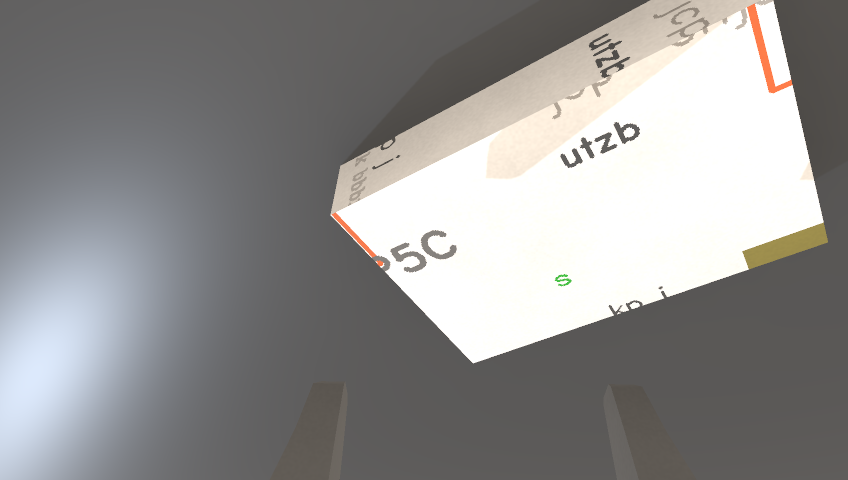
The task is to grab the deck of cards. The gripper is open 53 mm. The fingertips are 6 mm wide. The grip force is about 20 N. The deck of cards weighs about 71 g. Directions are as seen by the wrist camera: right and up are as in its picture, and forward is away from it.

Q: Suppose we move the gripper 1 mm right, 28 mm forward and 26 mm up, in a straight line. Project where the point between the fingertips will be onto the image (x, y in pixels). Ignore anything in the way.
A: (468, 258)

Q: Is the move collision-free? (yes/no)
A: no

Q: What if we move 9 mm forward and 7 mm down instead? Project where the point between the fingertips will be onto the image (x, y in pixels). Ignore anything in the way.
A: (471, 412)

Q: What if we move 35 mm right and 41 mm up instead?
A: (646, 188)
